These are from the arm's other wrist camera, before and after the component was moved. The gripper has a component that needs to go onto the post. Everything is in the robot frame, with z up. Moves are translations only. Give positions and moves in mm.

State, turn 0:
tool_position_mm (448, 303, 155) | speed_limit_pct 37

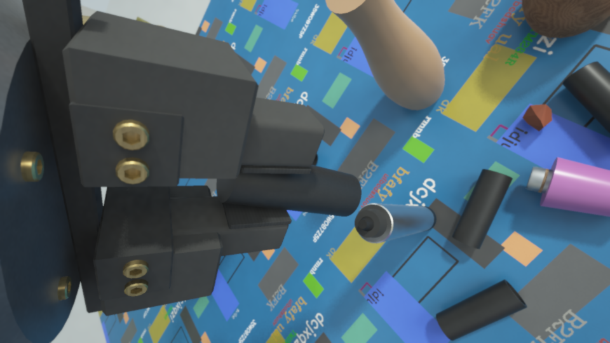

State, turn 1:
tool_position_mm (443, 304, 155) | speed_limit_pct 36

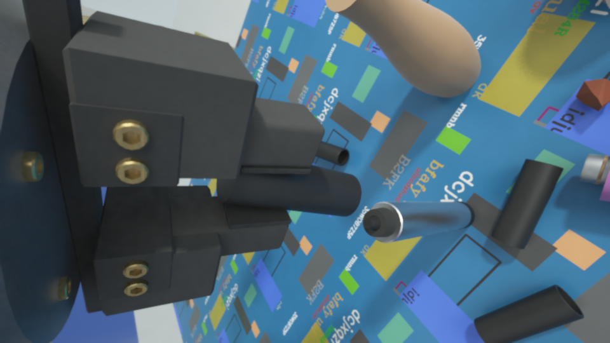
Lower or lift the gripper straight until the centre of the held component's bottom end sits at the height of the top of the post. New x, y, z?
(443, 304, 142)
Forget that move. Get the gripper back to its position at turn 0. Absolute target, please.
(448, 303, 155)
